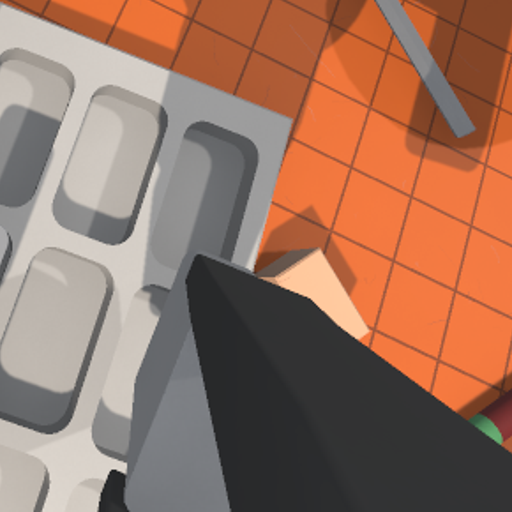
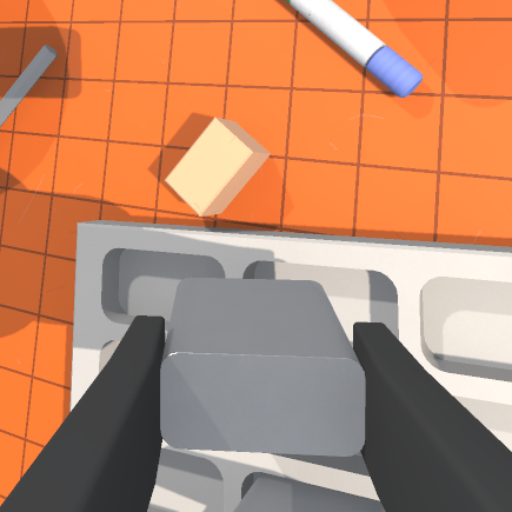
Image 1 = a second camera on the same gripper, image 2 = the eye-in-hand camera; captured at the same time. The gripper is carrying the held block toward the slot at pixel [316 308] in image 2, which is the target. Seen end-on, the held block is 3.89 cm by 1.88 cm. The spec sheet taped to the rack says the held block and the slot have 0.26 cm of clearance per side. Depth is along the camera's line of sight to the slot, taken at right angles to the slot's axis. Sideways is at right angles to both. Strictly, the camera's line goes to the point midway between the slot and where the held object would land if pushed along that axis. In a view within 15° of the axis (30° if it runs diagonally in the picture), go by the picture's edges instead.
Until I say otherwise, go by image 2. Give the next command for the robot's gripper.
Swing the held block's back end 21° left and 9° toward the top of the picture, pivoting on its leading end. Move the held block 12.7 mm right. Then guide it straight in.
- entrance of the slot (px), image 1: [154, 374]
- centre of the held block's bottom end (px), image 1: [195, 333]
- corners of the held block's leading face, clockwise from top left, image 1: [188, 244], [261, 274], [202, 421], [130, 391]
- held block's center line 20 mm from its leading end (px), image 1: [199, 369]
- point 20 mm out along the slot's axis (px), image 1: [175, 385]
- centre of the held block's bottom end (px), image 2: [249, 314]
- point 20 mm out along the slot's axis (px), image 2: [298, 323]
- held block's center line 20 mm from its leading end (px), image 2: [254, 347]
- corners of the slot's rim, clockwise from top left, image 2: [242, 258], [397, 272], [399, 365], [242, 341]
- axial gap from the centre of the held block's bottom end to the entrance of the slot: 20.5 mm
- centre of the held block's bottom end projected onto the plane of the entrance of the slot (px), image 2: [272, 300]
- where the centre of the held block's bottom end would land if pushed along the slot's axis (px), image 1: [172, 328]
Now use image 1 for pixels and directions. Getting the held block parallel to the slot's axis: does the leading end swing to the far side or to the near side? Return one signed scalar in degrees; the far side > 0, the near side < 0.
-9
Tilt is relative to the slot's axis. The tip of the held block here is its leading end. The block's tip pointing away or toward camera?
away
